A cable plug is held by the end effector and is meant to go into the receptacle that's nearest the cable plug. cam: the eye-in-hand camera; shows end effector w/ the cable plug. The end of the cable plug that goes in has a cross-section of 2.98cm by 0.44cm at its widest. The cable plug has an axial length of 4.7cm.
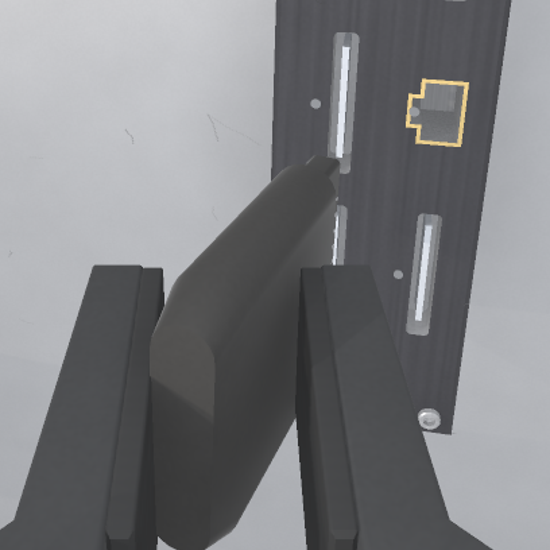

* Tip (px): (320, 247)
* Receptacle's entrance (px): (342, 105)
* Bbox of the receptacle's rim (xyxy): [326, 31, 359, 174]
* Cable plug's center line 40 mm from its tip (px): (207, 406)
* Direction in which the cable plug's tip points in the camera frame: [0.40, -0.28, 0.87]
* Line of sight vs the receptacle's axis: 24.2 degrees
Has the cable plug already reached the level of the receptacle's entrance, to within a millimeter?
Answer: No
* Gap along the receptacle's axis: 45.8 mm
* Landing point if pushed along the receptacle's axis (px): (340, 119)
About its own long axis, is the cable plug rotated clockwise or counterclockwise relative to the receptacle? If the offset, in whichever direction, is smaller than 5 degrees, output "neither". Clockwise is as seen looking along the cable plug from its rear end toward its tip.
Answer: neither
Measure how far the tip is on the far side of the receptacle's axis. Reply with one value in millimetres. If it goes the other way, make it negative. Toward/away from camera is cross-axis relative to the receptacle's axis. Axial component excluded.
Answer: 3.2
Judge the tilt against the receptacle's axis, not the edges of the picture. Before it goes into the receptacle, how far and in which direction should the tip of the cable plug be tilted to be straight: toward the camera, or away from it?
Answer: 3.9° toward the camera
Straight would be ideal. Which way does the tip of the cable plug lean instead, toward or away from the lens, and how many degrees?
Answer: Away from the lens, 3.9°
